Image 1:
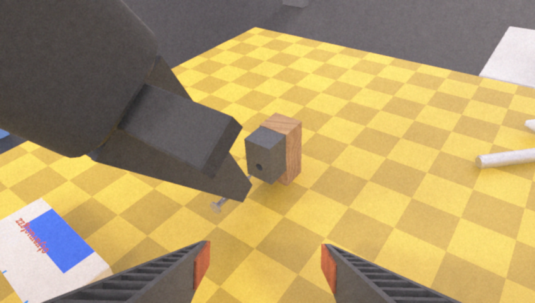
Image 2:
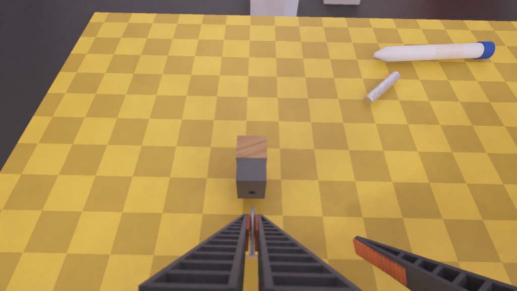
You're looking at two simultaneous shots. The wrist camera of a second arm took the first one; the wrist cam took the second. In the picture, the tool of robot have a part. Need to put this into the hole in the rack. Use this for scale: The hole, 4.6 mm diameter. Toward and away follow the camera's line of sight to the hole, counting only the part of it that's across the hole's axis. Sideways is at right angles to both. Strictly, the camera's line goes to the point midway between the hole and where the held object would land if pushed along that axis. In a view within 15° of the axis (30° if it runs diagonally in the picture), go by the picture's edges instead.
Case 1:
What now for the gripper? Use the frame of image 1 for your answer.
It's lined up and straight, so guide it straight in.
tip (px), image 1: [251, 174]
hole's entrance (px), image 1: [259, 167]
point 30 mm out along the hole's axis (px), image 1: [223, 199]
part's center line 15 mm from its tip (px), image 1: [233, 191]
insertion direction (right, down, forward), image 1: [0.59, -0.52, 0.62]
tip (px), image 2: [252, 204]
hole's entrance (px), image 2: [252, 192]
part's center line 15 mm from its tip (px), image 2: [252, 229]
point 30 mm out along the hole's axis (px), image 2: [251, 243]
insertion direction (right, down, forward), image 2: [0.01, -0.83, 0.55]
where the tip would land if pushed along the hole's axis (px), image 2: [252, 192]
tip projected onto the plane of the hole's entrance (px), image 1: [259, 167]
